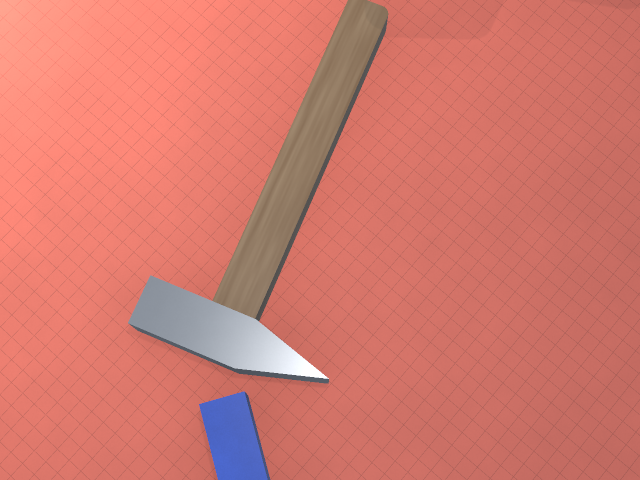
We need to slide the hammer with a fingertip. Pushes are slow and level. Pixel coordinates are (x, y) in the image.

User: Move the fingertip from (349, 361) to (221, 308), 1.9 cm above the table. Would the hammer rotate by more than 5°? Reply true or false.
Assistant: false
